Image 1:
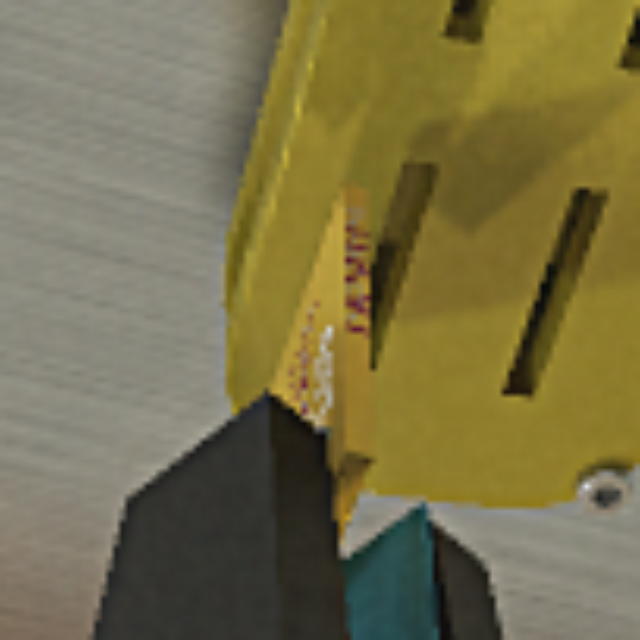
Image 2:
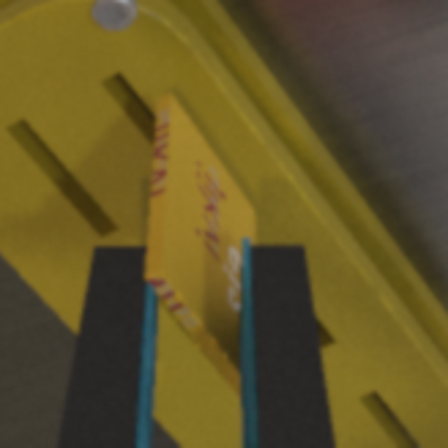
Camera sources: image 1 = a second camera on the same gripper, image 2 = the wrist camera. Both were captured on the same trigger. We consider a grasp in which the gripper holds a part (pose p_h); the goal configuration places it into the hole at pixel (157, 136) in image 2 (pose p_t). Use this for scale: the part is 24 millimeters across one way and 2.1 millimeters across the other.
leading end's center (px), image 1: (317, 289)
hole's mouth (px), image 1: (388, 271)
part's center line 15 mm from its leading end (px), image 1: (316, 408)
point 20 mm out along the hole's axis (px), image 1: (411, 423)
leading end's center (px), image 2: (207, 155)
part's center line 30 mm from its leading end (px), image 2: (206, 329)
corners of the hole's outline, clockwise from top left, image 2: (99, 81), (120, 71), (212, 187), (193, 196)
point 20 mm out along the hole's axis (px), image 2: (143, 242)
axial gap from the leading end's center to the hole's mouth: 6.6 mm
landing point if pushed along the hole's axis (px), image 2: (209, 123)
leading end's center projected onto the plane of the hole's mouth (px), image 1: (313, 243)
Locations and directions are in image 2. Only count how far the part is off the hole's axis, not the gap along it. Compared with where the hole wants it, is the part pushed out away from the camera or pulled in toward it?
Pulled in
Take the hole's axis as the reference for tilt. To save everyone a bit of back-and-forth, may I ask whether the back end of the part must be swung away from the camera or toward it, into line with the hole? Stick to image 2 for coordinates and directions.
Away
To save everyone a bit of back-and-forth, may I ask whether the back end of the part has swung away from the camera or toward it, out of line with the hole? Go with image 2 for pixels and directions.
Toward
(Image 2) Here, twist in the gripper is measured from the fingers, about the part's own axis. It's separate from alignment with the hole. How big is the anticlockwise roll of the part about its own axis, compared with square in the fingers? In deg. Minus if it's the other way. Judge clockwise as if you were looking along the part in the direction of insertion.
30
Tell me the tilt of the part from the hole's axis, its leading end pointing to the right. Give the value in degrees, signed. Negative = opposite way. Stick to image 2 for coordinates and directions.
-2
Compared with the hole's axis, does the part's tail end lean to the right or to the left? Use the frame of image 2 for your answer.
right
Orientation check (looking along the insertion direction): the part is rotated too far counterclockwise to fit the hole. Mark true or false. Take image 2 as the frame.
False
